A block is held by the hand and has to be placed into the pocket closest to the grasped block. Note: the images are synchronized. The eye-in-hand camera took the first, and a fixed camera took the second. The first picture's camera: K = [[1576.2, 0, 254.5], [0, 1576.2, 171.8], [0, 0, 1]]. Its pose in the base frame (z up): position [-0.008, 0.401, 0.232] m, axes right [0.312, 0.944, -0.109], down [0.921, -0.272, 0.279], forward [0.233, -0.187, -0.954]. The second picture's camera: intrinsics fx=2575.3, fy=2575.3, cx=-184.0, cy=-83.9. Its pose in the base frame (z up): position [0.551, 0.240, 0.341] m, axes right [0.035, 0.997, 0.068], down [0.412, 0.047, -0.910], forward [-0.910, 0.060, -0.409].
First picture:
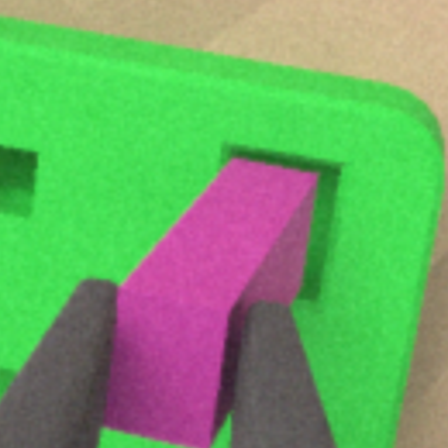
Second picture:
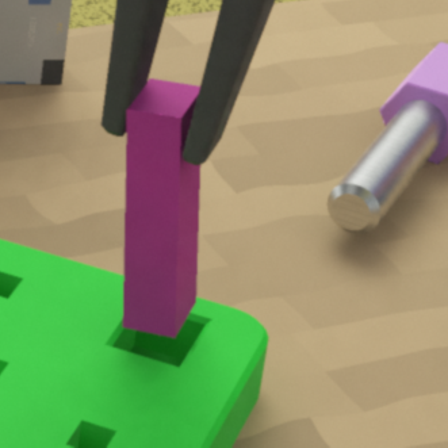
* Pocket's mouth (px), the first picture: (273, 228)
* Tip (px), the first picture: (267, 222)
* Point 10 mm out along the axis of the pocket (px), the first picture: (266, 251)
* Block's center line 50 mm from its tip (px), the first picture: (176, 352)
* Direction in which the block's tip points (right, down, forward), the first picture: [0.21, -0.26, 0.94]
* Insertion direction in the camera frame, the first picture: [0.11, -0.28, 0.95]
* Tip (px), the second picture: (159, 314)
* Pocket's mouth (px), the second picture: (159, 331)
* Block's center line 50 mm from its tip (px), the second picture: (164, 119)
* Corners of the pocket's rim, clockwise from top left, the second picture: (140, 300), (206, 320), (179, 364), (111, 343)
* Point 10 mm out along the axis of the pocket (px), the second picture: (164, 294)
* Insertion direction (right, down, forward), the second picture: [-0.07, 0.91, 0.41]
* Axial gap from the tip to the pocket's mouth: 3.3 mm
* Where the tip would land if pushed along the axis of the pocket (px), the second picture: (158, 326)
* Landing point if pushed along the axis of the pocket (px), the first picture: (269, 215)

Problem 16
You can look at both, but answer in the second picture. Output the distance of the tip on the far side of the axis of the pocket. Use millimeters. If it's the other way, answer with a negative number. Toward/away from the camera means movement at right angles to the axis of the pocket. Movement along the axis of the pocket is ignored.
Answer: 2.0

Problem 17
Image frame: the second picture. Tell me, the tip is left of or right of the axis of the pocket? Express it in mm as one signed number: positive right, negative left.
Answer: -0.5

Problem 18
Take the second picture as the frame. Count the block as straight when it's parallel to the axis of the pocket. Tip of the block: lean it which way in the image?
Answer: Left

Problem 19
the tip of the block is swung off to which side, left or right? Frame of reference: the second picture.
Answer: right

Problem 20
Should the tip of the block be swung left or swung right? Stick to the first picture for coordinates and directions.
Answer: It should be swung left.

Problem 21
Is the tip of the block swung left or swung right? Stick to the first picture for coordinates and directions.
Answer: It's swung right.
